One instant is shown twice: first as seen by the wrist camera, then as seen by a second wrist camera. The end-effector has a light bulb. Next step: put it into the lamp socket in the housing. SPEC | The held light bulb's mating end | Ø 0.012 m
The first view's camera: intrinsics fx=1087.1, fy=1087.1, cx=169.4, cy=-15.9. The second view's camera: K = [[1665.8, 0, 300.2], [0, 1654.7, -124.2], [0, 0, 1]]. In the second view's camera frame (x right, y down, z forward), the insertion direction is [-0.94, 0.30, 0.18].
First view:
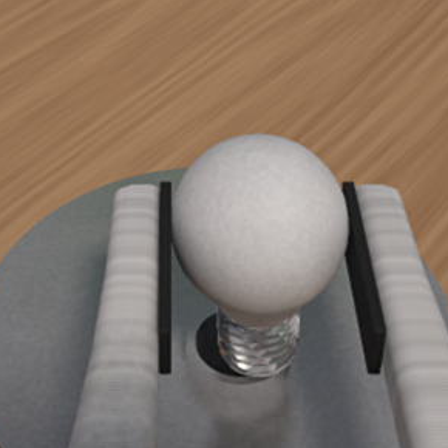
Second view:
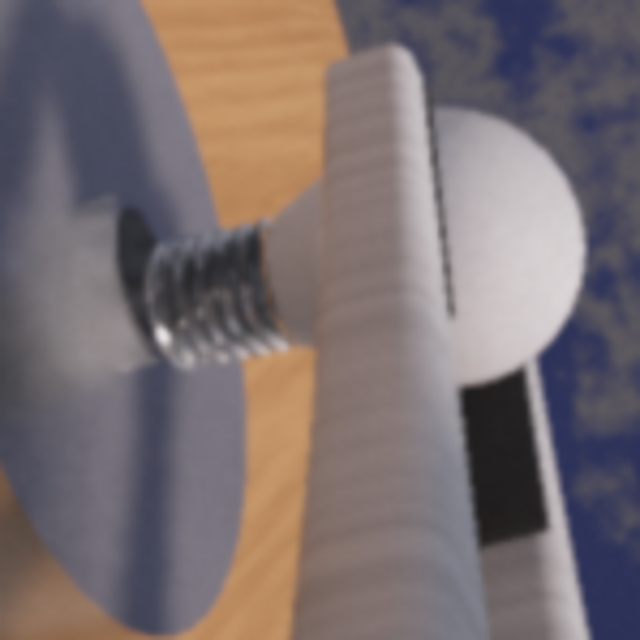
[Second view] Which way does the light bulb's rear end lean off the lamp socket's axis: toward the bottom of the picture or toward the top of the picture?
Down
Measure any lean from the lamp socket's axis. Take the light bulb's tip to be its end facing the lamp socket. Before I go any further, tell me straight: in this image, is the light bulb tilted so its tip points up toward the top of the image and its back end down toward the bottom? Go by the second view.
Yes
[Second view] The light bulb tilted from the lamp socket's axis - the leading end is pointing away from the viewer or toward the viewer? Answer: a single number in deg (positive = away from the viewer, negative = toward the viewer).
7
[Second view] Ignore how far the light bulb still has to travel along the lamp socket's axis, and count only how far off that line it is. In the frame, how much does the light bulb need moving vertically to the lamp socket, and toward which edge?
3.4 mm, toward the top edge
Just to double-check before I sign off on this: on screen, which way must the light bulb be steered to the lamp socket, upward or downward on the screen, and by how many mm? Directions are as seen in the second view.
Upward, 3.4 mm
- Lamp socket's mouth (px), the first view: (238, 341)
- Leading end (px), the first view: (257, 343)
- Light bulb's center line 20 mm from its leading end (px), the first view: (258, 254)
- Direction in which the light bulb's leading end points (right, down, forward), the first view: [0.04, 0.80, 0.60]
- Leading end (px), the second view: (174, 306)
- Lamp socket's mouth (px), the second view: (144, 275)
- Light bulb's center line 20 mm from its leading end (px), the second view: (378, 259)
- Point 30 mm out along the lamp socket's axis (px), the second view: (456, 186)
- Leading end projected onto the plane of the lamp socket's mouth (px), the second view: (154, 312)
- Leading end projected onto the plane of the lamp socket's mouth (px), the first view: (257, 353)
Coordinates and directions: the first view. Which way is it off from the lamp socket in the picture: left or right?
Right
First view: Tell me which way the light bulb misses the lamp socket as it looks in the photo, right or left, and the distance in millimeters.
Right, 2.9 millimeters
